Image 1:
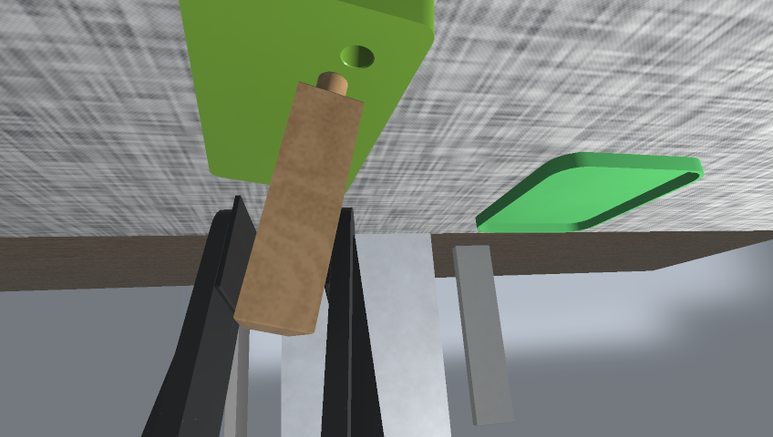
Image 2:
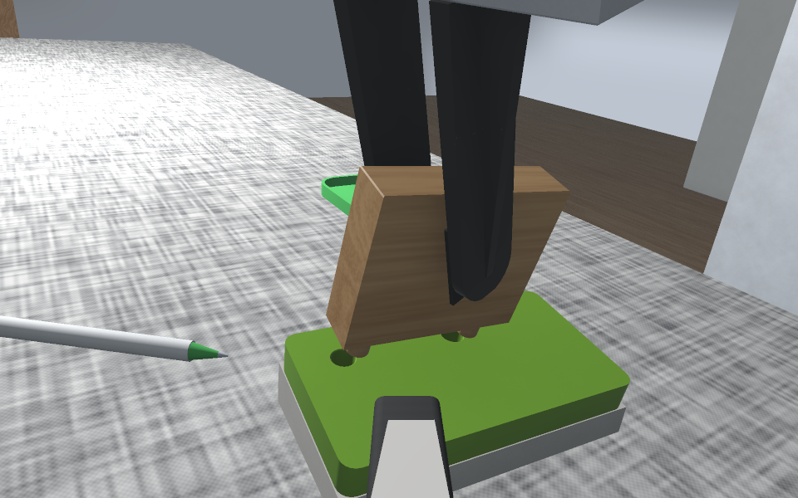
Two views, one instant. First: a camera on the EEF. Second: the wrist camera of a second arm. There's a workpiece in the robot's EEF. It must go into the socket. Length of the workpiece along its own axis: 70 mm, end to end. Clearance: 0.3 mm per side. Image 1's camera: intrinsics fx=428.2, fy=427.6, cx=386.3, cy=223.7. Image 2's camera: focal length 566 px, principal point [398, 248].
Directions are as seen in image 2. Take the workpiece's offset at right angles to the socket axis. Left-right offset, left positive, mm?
-4.9 mm
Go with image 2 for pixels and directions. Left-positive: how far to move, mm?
4.9 mm
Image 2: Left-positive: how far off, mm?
-4.9 mm
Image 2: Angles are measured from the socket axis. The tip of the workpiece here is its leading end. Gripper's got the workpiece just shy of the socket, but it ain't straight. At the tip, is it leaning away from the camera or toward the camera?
Away
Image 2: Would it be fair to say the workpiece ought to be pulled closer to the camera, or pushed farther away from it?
pushed
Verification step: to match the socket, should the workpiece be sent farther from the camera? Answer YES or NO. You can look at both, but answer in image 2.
YES
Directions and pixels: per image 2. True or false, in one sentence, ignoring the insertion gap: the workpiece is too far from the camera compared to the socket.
False, it is not too far from the camera.
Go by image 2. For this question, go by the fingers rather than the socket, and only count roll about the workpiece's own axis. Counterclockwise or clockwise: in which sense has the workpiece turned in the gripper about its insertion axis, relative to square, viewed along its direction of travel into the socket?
Clockwise
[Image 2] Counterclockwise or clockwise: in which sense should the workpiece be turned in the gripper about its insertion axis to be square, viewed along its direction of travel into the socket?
Counterclockwise
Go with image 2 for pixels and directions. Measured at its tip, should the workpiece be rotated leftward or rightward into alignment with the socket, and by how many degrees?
Rightward, 7°
